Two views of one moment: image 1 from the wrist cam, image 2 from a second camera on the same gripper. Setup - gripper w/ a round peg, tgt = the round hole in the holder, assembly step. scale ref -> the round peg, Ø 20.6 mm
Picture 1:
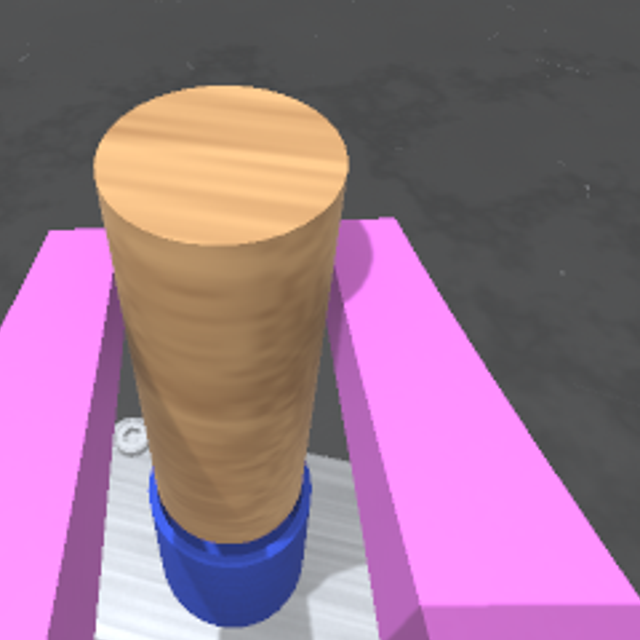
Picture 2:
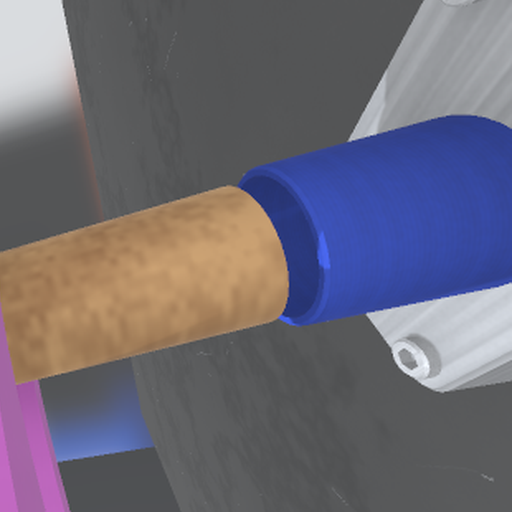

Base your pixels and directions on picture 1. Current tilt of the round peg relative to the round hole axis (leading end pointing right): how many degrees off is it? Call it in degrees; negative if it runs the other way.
0
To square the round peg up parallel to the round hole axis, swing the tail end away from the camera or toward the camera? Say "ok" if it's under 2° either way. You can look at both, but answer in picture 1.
away
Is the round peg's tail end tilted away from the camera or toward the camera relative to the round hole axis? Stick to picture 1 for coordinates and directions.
toward
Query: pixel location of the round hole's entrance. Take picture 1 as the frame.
(229, 480)
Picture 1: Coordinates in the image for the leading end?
(228, 466)
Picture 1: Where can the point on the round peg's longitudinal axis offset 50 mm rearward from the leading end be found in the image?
(221, 201)
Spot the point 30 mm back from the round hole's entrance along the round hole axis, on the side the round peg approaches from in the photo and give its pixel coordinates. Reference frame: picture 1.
(224, 347)
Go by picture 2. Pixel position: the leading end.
(241, 254)
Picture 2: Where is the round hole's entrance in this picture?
(269, 247)
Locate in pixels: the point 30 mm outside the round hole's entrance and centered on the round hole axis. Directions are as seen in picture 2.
(64, 295)
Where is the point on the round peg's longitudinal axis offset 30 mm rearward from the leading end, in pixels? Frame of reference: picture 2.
(42, 308)
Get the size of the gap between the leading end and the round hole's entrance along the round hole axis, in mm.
4 mm
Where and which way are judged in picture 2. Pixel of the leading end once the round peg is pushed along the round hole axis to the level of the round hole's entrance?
(270, 247)
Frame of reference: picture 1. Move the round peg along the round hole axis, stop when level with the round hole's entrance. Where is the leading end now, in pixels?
(229, 480)
